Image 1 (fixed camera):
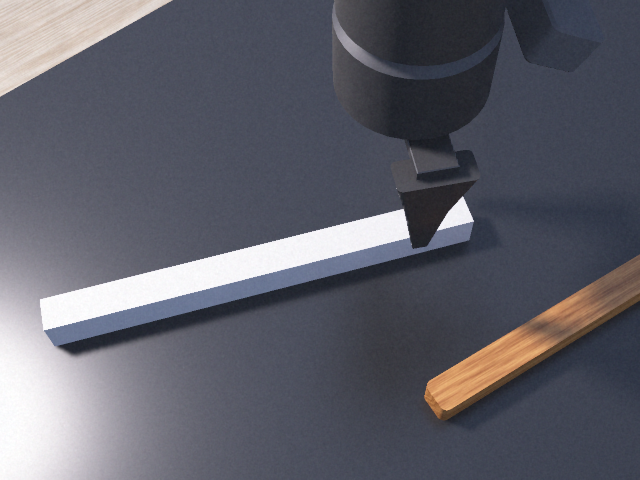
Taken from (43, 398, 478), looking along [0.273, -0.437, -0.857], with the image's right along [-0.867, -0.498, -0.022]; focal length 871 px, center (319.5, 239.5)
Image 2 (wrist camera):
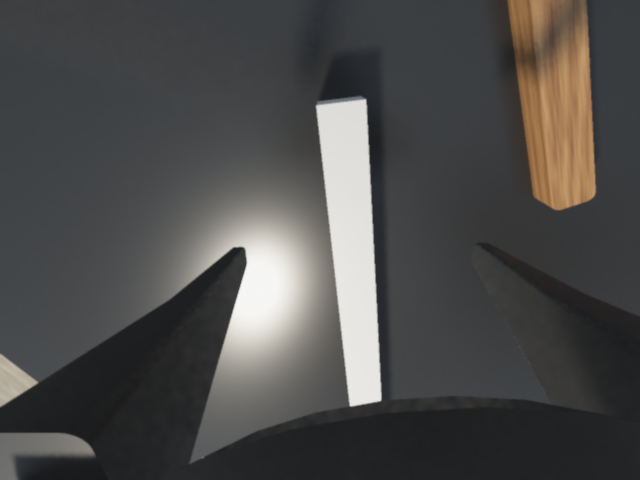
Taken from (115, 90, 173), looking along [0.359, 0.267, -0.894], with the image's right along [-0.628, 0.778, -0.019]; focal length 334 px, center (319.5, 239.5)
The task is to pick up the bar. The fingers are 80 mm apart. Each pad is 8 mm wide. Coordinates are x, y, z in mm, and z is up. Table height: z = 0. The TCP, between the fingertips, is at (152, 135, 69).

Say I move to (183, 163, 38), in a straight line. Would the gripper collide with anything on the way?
No
